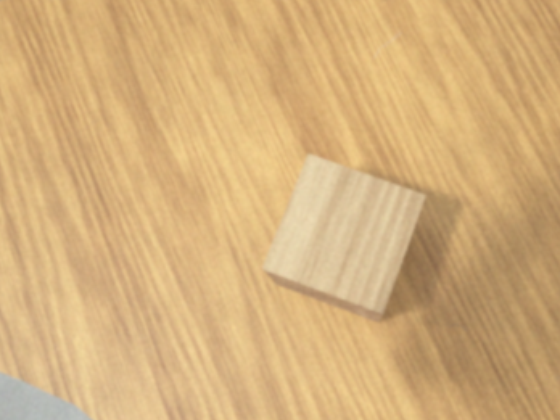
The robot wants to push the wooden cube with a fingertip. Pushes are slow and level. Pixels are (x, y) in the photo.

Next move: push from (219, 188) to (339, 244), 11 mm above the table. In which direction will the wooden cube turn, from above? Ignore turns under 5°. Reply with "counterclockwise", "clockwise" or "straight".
straight
